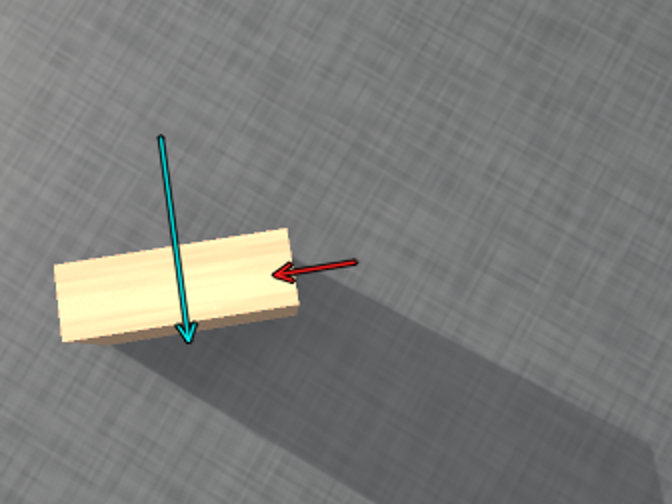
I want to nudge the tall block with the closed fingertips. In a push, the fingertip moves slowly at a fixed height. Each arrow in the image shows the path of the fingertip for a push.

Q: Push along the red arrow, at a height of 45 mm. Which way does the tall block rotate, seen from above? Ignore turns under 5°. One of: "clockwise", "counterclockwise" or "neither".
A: neither
